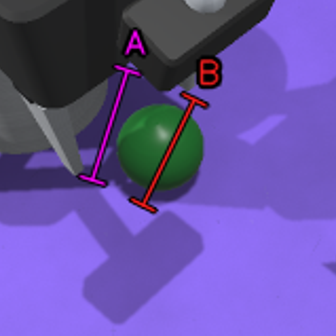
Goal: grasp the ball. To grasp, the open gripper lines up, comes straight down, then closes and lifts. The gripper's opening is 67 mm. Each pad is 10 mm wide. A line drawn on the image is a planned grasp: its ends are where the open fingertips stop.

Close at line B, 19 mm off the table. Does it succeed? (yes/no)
yes
